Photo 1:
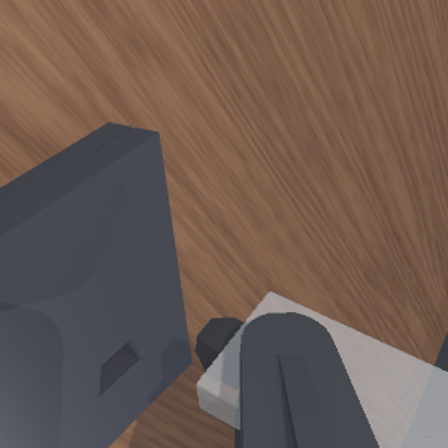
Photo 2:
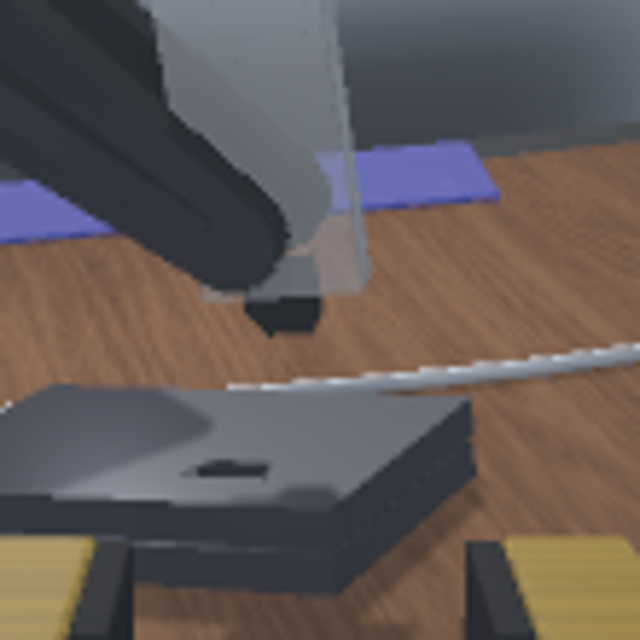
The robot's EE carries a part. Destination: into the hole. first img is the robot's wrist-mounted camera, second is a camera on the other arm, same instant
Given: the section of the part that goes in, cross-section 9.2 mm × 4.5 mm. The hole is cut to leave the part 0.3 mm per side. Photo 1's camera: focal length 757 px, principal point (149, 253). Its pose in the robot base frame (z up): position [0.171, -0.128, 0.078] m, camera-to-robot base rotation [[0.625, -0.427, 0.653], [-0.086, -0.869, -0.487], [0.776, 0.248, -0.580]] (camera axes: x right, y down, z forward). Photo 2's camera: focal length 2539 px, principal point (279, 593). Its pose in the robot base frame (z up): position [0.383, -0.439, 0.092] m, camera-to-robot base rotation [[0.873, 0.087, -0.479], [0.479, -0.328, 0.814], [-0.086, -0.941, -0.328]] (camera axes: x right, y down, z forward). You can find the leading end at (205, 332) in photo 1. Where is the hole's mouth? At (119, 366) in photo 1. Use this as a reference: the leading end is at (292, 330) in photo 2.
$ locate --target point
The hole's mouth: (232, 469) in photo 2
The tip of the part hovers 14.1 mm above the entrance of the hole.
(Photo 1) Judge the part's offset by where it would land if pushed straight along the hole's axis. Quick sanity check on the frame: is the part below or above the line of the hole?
Above
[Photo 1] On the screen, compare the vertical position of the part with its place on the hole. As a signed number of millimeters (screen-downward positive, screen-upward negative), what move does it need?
+9.6 mm
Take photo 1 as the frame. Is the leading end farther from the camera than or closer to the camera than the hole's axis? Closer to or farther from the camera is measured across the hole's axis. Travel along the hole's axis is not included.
closer
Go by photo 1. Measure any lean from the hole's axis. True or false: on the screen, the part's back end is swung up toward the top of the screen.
False
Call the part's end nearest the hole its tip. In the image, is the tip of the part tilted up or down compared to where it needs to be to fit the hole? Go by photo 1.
up
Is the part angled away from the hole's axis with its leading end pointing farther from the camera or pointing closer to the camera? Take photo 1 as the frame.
closer
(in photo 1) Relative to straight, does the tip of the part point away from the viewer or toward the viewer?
toward
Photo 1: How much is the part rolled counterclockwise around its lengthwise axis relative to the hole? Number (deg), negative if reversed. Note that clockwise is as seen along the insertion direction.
+11
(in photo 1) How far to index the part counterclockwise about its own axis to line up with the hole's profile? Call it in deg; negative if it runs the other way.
-11
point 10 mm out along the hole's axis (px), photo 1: (169, 389)
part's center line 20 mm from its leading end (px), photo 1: (331, 396)
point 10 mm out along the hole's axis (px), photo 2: (224, 384)
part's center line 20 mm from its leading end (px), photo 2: (266, 164)
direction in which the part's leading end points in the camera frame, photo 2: [0.15, 0.88, 0.46]
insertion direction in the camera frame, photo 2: [0.09, 0.94, 0.33]
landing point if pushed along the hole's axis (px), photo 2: (302, 448)
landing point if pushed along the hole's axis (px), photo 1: (130, 304)
